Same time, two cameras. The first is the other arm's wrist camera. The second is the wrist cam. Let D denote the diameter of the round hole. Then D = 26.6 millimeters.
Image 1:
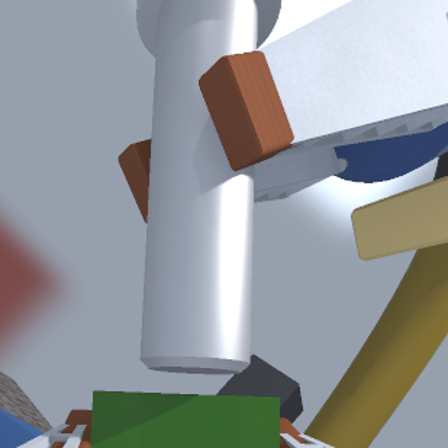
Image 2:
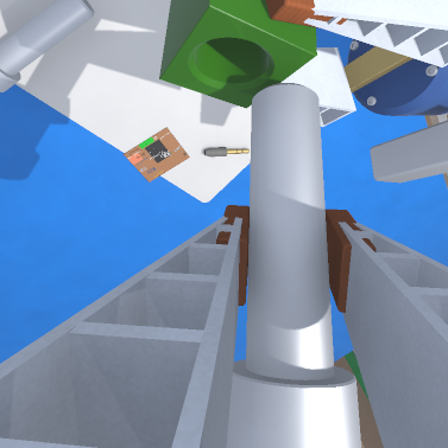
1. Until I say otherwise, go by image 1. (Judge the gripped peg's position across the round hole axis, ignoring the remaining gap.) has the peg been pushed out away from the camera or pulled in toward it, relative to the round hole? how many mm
pulled in toward the camera, 23 mm
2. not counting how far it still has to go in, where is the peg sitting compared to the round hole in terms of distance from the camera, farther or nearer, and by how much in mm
nearer, 23 mm
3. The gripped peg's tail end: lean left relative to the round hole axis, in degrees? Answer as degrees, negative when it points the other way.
-1
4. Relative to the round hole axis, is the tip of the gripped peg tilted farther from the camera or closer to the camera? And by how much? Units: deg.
0°
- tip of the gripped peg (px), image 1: (193, 370)
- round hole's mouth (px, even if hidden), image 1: (179, 395)
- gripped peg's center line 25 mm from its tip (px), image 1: (197, 265)
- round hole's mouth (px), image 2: (231, 67)
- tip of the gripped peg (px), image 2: (284, 98)
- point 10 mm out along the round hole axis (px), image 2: (229, 91)
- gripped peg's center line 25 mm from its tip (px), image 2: (285, 160)
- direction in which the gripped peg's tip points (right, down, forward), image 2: [0.04, -0.94, 0.35]
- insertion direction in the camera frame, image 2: [0.06, -0.94, 0.34]
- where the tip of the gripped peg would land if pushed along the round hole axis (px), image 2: (284, 86)
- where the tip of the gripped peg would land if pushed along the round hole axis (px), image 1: (193, 394)
